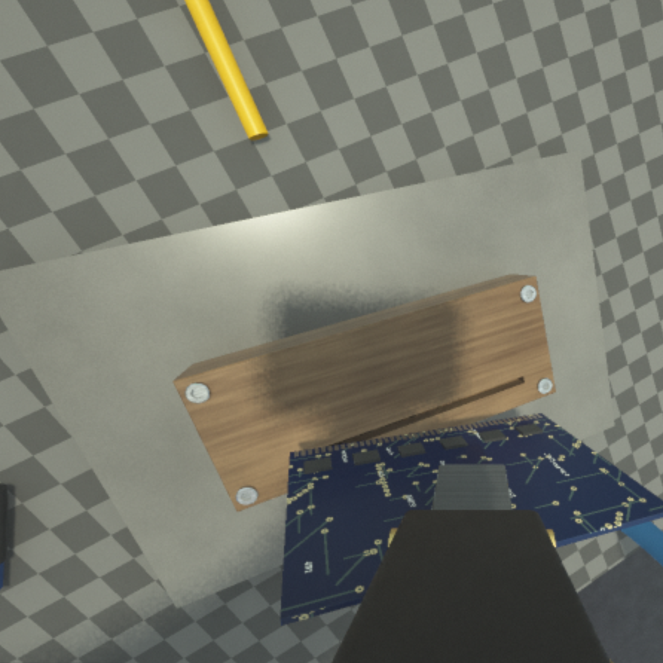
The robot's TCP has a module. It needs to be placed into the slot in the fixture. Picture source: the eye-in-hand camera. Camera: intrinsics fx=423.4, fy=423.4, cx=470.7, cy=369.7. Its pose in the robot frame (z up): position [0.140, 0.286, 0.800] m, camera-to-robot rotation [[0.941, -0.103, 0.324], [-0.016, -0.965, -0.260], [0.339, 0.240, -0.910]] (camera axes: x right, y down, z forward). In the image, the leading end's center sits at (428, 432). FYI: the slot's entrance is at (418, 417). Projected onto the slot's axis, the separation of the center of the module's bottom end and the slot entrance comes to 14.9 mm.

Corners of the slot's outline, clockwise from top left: (297, 456), (521, 376), (522, 383), (300, 463)
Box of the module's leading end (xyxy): [297, 413, 536, 455]
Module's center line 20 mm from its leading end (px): (445, 458)
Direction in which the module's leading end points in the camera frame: [-0.36, -0.27, 0.89]
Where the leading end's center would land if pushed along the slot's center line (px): (418, 417)
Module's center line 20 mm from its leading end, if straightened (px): (444, 456)

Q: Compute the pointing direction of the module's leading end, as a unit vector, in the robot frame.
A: [-0.02, 0.04, -1.00]

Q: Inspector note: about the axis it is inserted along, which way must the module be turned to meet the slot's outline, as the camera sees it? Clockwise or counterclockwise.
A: counterclockwise

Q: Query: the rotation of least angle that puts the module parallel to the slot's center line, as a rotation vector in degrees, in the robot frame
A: [-2, -1, 0]

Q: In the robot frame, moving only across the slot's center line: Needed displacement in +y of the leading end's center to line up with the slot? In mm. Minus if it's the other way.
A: 0

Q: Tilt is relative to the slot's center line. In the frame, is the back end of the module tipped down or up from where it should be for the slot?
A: down

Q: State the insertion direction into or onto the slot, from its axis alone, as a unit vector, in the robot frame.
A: [0.00, 0.00, -1.00]

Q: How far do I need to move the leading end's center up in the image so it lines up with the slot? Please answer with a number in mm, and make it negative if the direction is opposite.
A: 0
